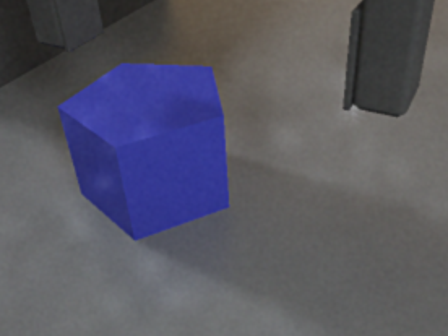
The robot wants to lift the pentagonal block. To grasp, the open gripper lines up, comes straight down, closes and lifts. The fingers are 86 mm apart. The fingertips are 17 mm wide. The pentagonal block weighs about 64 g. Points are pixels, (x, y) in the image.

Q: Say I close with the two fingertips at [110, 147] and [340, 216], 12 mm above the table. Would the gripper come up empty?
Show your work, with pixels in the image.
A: Way in: a finger hits the pentagonal block at [109, 78].
Answer: Yes
